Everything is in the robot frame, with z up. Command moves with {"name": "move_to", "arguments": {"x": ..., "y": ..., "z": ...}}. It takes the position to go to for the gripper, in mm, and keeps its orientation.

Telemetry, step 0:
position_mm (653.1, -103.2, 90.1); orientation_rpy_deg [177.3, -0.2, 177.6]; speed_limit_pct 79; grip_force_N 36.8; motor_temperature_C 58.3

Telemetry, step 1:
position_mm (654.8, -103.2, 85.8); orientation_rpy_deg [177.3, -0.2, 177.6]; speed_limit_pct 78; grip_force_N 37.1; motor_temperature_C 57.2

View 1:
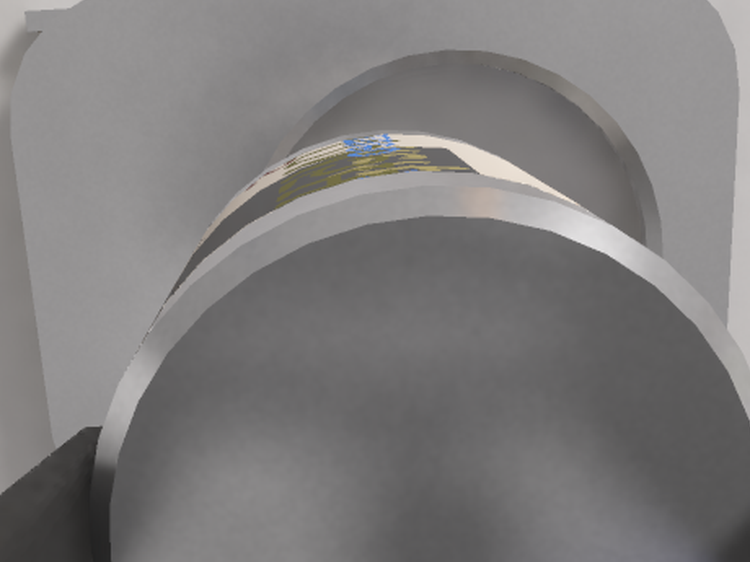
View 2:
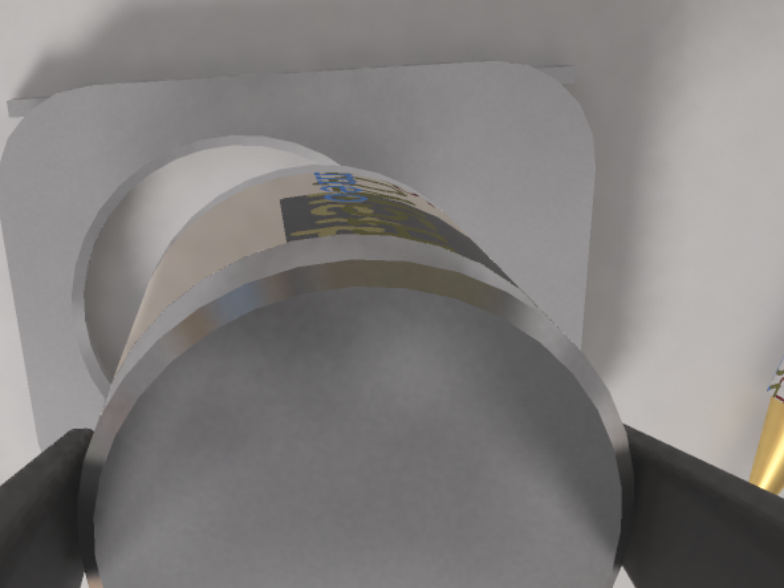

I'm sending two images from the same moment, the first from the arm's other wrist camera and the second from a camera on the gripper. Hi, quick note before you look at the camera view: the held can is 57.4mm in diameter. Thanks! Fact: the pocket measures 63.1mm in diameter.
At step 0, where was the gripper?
(653.1, -103.2, 90.1)
